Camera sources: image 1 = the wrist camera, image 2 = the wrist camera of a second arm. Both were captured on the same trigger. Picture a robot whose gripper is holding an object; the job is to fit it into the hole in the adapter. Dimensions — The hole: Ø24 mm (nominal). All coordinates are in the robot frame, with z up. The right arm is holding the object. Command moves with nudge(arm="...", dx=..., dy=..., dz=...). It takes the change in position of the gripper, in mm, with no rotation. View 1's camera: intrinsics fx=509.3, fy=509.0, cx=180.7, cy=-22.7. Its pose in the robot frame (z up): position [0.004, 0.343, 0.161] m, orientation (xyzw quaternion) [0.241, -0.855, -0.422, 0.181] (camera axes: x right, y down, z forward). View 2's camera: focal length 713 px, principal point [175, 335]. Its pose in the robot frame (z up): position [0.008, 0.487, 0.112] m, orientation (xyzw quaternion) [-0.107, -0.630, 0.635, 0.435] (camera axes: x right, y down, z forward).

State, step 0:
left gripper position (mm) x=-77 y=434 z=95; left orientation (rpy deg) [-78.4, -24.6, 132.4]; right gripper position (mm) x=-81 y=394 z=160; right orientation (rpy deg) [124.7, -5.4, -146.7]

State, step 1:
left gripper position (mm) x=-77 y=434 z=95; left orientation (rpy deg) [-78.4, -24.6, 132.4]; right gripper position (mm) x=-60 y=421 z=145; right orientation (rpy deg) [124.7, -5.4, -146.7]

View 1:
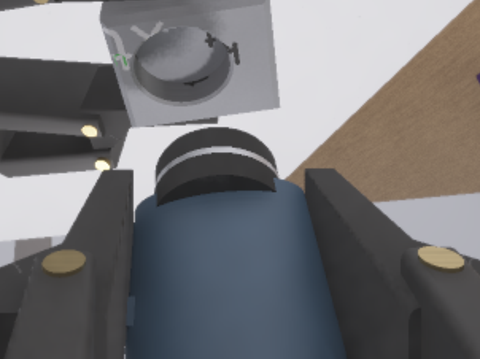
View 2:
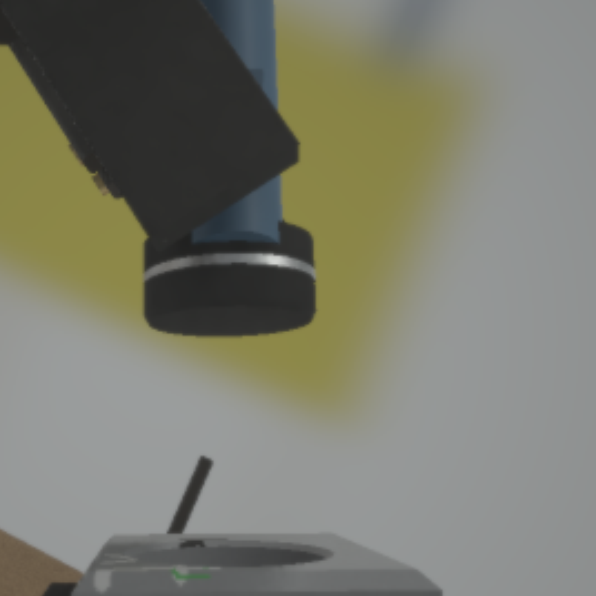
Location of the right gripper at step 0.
x=-81 y=394 z=160
